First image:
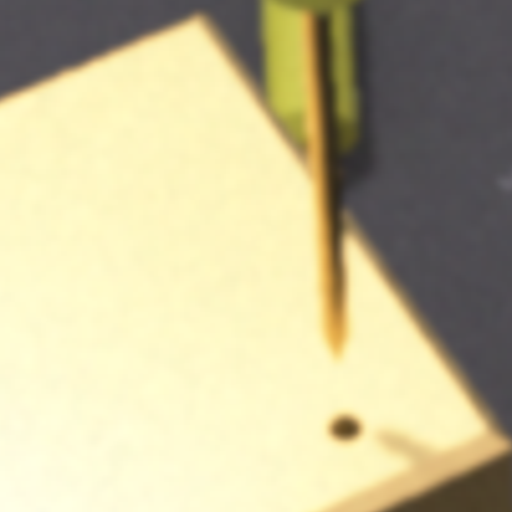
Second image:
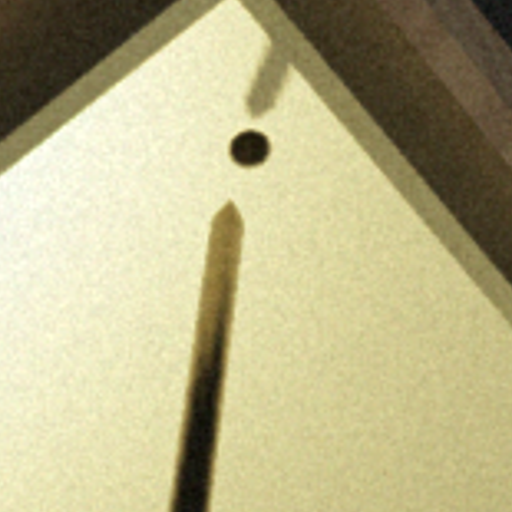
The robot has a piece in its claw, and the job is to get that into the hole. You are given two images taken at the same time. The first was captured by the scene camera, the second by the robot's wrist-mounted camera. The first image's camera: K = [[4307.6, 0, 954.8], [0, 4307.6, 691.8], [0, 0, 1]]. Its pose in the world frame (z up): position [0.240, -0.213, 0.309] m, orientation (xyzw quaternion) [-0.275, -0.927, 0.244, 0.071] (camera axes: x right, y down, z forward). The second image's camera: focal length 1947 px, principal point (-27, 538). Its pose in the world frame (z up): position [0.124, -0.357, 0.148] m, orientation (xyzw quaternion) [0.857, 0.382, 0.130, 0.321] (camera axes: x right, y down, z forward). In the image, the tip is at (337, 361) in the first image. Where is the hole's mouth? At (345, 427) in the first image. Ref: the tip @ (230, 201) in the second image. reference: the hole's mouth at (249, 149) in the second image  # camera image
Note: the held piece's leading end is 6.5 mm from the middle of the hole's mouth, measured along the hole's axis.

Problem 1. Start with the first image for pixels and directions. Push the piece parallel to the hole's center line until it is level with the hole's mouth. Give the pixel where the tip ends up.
(342, 411)
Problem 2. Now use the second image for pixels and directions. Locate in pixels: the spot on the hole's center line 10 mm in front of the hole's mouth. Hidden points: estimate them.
(255, 219)
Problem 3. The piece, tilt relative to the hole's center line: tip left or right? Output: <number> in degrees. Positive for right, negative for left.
5
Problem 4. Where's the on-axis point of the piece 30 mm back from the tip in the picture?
(195, 467)
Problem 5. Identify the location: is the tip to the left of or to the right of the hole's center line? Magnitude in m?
Left, 0.0015 m
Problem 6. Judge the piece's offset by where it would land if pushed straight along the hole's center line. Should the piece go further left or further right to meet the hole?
right
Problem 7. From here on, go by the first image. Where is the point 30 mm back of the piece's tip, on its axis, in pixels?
(320, 76)
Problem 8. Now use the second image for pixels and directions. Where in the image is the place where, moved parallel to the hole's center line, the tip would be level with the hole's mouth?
(228, 156)
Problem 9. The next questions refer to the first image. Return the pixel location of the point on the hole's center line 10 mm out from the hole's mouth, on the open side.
(338, 349)
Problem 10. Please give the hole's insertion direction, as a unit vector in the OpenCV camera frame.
[-0.07, 0.53, 0.84]
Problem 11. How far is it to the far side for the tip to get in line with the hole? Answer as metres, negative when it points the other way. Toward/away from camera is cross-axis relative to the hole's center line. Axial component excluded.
-0.0015
